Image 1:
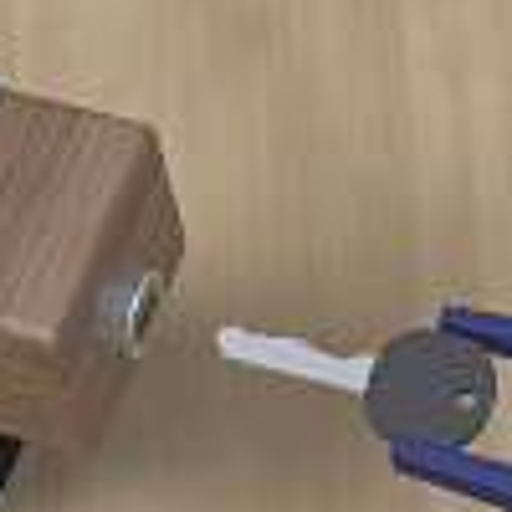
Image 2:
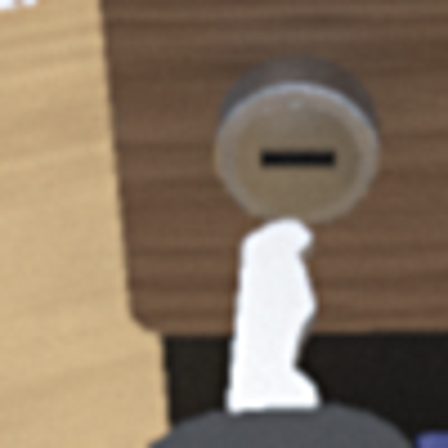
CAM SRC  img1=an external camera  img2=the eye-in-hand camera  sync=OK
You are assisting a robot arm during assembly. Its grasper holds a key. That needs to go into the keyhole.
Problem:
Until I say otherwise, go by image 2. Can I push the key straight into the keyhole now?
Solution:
Not yet. Turn the key 2.3° clockwise, as seen from its tail end. Shift the key 1 mm to the right. Then guide it straight in.
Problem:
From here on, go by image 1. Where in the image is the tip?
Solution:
x=218, y=336
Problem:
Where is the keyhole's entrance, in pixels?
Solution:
x=146, y=314
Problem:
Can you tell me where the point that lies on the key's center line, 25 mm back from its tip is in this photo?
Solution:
x=339, y=367
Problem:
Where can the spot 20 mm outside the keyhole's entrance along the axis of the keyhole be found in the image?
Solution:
x=241, y=339
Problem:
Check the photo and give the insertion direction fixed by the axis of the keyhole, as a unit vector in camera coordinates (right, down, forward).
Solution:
[-0.96, -0.23, 0.16]
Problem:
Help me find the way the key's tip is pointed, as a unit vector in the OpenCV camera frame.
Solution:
[-0.96, -0.23, 0.16]
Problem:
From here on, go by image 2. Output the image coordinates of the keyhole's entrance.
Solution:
x=297, y=159
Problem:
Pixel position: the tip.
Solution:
x=286, y=230
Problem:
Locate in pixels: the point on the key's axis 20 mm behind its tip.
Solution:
x=280, y=342
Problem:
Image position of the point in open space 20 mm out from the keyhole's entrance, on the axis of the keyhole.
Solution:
x=292, y=256
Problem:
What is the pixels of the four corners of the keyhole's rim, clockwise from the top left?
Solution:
x=258, y=150, x=334, y=149, x=335, y=167, x=259, y=168
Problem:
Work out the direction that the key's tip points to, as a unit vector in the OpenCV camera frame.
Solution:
[-0.08, -0.50, 0.86]
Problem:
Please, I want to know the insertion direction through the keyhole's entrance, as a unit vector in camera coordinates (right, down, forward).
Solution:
[-0.08, -0.50, 0.86]
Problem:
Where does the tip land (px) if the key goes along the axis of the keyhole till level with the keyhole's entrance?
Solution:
x=290, y=156
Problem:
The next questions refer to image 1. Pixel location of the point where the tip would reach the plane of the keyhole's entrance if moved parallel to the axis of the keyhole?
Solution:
x=144, y=317
